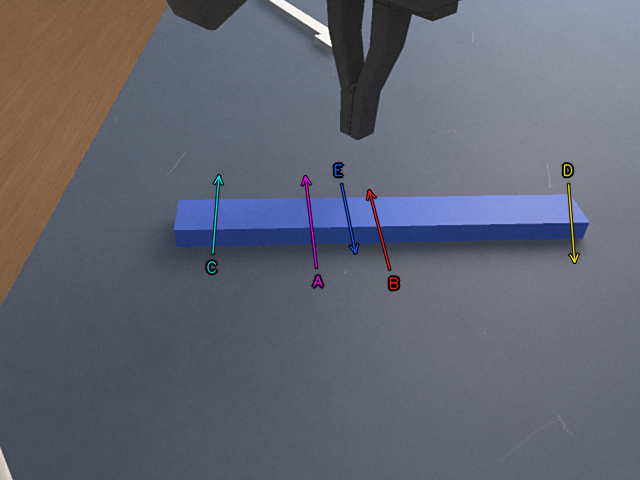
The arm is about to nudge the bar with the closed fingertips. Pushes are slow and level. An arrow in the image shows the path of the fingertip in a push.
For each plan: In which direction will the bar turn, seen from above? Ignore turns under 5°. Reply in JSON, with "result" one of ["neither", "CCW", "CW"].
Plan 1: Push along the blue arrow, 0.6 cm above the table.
{"result": "CCW"}
